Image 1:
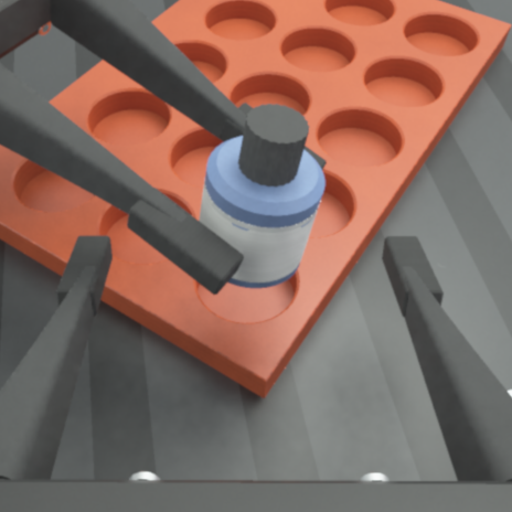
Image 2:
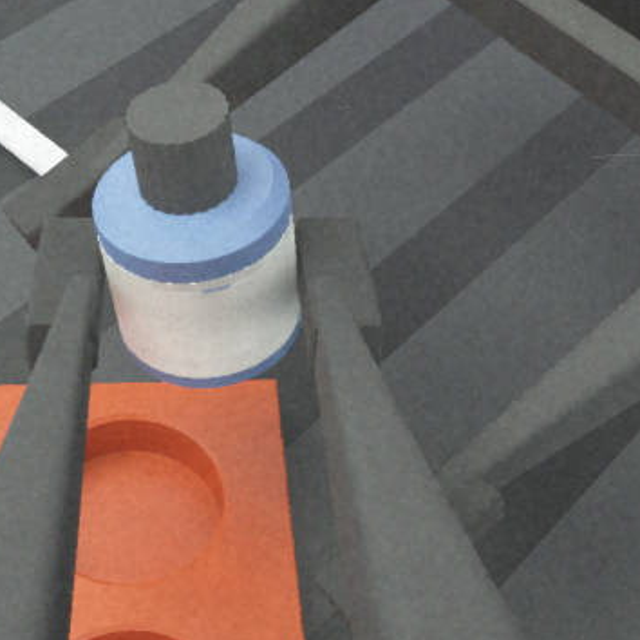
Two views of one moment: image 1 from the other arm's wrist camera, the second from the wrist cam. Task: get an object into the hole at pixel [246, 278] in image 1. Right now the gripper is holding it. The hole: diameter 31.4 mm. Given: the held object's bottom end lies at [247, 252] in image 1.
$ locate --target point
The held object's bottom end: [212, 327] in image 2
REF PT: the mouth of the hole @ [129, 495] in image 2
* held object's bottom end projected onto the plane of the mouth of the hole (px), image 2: [207, 453]

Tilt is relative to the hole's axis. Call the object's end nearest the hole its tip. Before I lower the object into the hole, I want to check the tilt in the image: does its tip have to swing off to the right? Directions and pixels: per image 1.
Yes

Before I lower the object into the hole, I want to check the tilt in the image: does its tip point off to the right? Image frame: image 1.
No

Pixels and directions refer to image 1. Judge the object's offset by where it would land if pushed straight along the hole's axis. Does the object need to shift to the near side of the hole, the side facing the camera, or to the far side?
far
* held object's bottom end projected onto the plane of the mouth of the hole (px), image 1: [244, 320]
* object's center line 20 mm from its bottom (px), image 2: [196, 230]
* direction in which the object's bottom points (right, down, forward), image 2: [0.14, 0.73, 0.67]

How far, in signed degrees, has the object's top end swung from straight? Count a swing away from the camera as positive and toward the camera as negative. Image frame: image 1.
+5°
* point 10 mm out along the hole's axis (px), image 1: [247, 258]
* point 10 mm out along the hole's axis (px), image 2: [128, 461]

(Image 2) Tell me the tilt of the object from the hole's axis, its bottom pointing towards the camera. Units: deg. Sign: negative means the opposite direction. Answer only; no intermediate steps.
+4

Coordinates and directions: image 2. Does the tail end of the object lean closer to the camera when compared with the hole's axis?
no

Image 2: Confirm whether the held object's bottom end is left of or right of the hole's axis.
right
